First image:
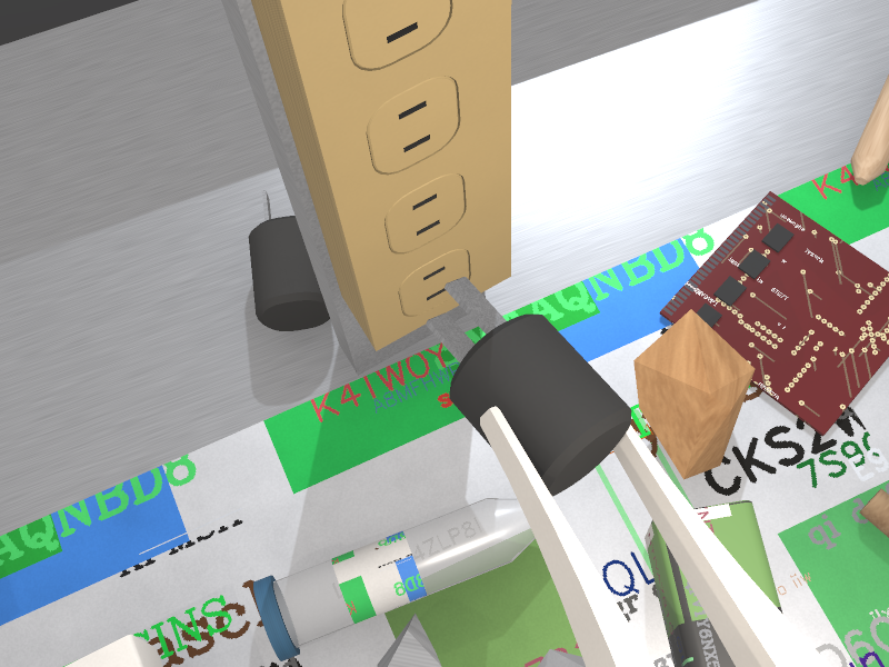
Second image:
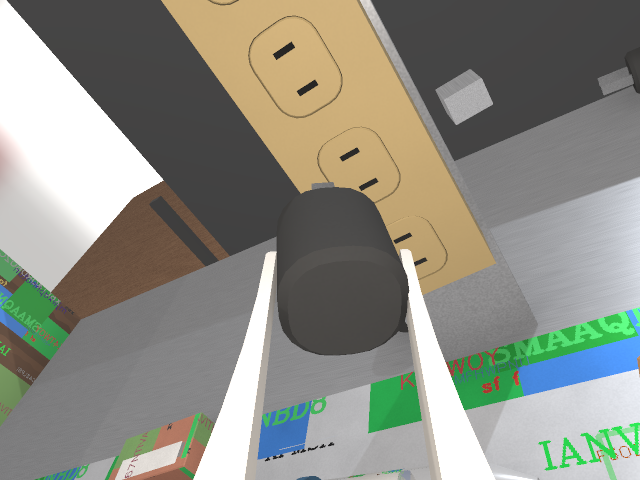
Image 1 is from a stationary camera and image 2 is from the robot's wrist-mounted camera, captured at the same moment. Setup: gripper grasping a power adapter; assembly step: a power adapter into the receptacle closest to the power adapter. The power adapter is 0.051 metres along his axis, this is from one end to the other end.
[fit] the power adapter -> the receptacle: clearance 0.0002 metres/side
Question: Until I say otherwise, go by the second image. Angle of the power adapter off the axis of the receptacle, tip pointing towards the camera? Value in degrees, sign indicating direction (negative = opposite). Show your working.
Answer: Tip at [323, 204]
50 mm back along its center line: [344, 308]
If it were straight, that would be at [315, 323]
The difference has a component of 13.7 px nearer to the camera
At about 3.69 px/mm, that's 13.7 / 3.69 = 3.7 mm
Its rear end leans asin(3.7 / 50) = 4° that way, so its tip points further from the camera
=> -4
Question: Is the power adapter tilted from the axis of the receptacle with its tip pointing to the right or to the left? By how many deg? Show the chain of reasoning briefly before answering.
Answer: Tip at [323, 204]
50 mm back along its center line: [344, 308]
If it were straight, that would be at [315, 323]
The difference has a component of 29.5 px to the right
At about 4.91 px/mm, that's 29.5 / 4.91 = 6.0 mm
Its rear end leans asin(6.0 / 50) = 7° that way, so its tip points to the left
=> Left, 7°
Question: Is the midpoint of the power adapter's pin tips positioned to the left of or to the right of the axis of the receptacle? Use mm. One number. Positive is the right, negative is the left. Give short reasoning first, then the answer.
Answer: Tip at [323, 204], receptacle at [359, 169]
Gap along the axis ≈ 25.4 mm
Pushed straight in, it lands at [325, 167]
Its miss has a component of 33.7 px to the left
Scale that way ≈ 3.0 px/mm
Offset = 33.7 / 3.0 = 11.2 mm
=> -11.2
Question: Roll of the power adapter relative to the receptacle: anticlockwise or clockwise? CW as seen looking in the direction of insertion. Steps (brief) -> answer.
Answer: Across its tip, its midline runs from [312, 205] to [333, 204]
Matched to the receptacle, that would run from [314, 210] to [332, 199]
So it's rolled about 30° clockwise
=> Clockwise
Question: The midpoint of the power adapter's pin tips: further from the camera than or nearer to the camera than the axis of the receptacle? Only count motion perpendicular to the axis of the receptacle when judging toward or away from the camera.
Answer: Nearer
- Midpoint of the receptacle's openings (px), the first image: [426, 215]
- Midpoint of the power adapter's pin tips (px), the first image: [444, 299]
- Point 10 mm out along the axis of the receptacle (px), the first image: [446, 245]
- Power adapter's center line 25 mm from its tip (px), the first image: [513, 375]
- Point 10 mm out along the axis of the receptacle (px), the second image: [360, 183]
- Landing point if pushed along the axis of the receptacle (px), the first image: [391, 219]
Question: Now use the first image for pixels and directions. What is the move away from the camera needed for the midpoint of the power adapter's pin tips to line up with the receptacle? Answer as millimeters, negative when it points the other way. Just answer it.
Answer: 8.2
